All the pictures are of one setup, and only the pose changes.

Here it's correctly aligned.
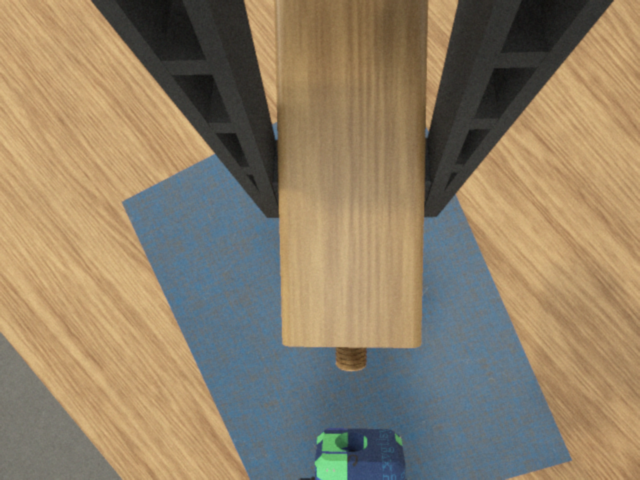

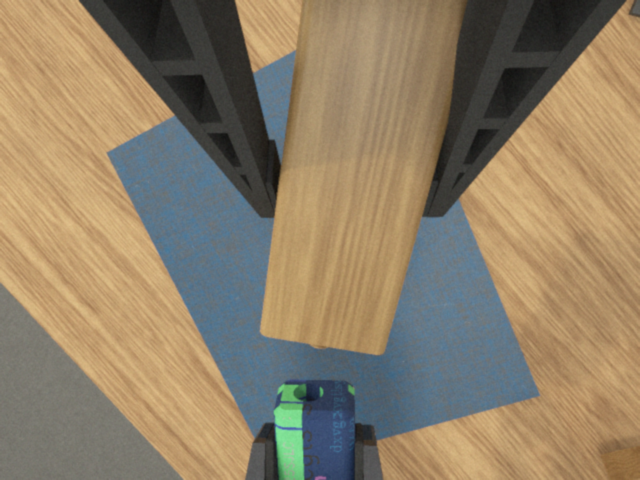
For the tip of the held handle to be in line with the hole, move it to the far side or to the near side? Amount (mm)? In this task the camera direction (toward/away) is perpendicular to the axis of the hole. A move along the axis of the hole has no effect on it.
0 mm
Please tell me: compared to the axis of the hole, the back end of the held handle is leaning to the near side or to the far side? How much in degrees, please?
near side, 12°
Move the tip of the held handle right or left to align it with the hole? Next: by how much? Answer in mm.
left, 4 mm

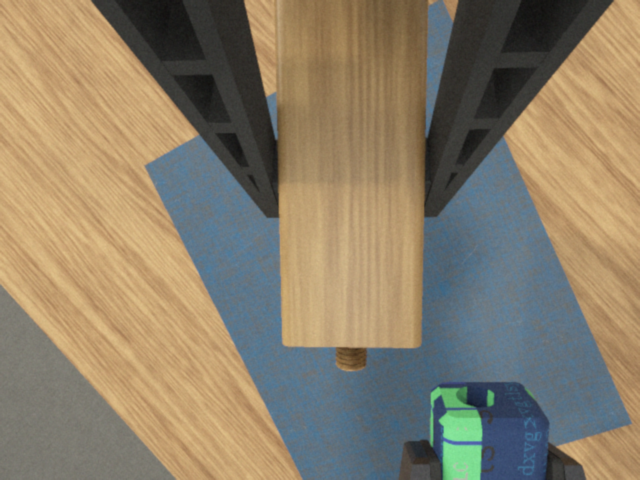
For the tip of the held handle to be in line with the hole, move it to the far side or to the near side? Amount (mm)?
near side, 11 mm
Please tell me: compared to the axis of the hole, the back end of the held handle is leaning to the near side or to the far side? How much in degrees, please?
far side, 3°
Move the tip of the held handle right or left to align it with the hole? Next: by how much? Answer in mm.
right, 29 mm

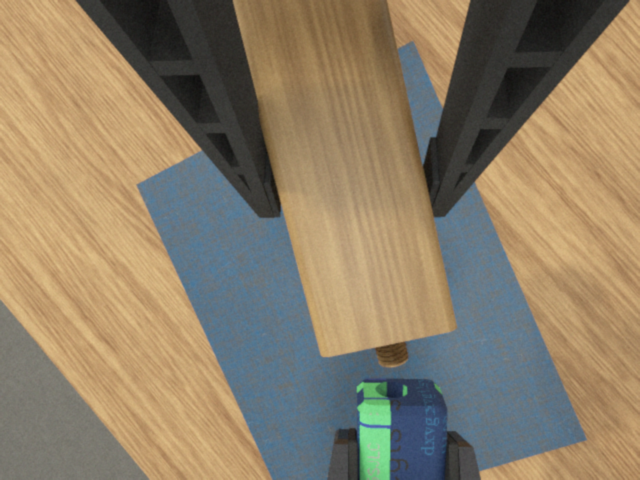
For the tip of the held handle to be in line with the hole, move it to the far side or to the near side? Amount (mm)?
far side, 4 mm
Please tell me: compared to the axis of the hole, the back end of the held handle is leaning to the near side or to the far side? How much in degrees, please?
near side, 2°
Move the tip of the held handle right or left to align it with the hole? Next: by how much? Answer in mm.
0 mm

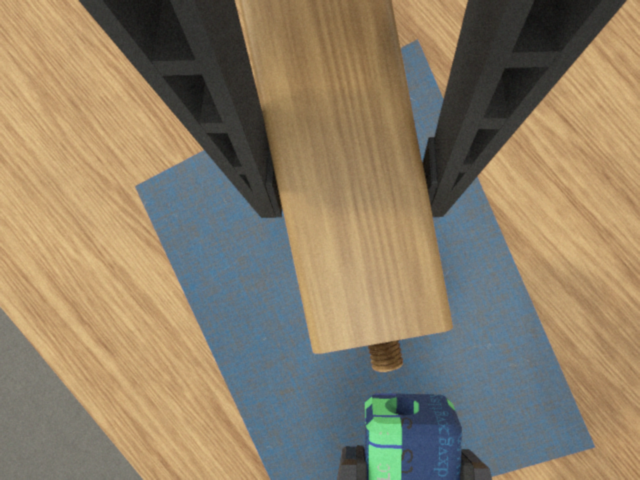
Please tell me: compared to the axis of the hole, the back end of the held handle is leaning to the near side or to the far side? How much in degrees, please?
far side, 3°
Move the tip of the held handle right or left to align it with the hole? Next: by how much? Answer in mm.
right, 4 mm

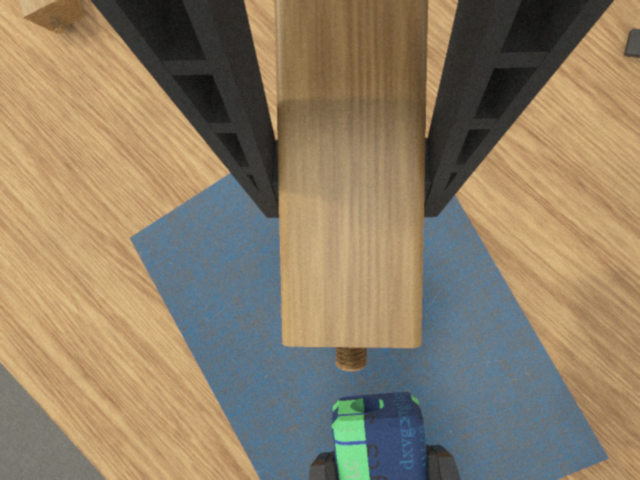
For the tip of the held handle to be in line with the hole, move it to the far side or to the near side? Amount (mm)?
far side, 2 mm
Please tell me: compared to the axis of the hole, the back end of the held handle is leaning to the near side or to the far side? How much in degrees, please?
near side, 5°
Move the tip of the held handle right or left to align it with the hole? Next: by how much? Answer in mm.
right, 3 mm

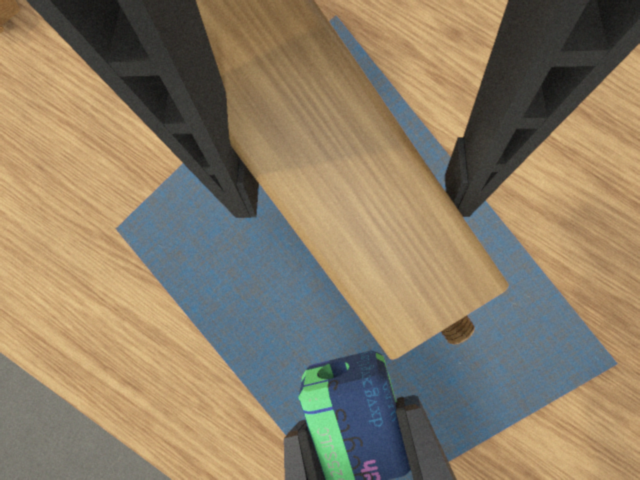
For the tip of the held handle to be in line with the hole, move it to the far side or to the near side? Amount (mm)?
far side, 1 mm
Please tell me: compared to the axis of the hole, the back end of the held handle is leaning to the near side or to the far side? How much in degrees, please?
near side, 1°
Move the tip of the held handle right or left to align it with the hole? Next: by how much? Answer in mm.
left, 34 mm

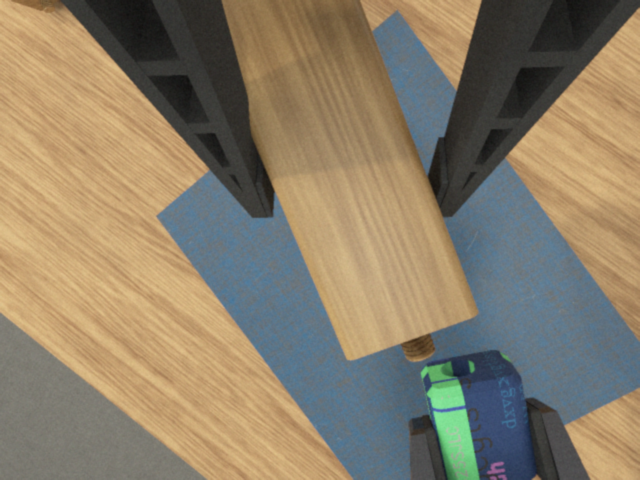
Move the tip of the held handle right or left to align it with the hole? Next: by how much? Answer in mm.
right, 8 mm
